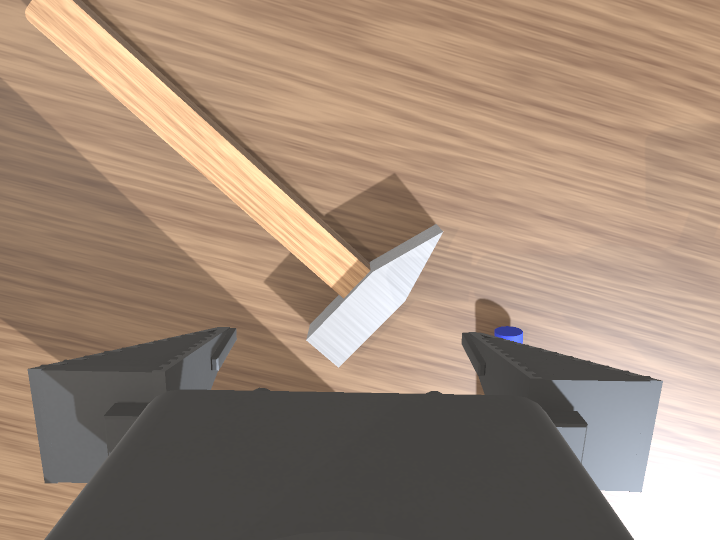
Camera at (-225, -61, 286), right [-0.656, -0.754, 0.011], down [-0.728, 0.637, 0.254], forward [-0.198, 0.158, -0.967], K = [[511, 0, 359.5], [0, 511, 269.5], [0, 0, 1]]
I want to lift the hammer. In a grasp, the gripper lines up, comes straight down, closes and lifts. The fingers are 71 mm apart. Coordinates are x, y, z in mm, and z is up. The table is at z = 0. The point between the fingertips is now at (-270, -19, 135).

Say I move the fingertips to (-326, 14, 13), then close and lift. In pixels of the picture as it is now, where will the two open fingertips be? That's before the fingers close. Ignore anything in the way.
(311, 358) and (434, 360)

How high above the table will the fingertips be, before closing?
13 mm

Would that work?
No.

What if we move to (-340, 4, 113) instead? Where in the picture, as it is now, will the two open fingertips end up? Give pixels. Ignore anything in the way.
(332, 473) and (513, 476)

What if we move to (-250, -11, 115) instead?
(192, 285) and (397, 289)
